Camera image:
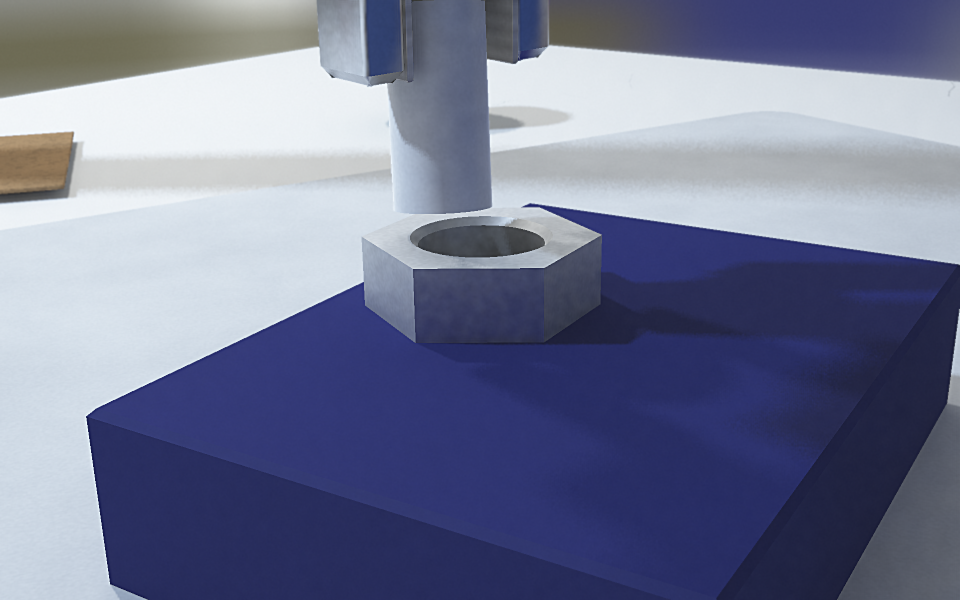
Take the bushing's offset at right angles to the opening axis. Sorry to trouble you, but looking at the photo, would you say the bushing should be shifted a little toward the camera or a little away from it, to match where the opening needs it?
toward
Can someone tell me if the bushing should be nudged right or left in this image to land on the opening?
It should be nudged right.
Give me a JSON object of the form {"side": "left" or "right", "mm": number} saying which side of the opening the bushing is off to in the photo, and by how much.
{"side": "left", "mm": 5.8}
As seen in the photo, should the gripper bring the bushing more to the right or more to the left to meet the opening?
It should bring it more to the right.
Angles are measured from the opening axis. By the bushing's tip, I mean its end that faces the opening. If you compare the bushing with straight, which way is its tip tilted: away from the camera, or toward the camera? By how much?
Toward the camera, 9 degrees
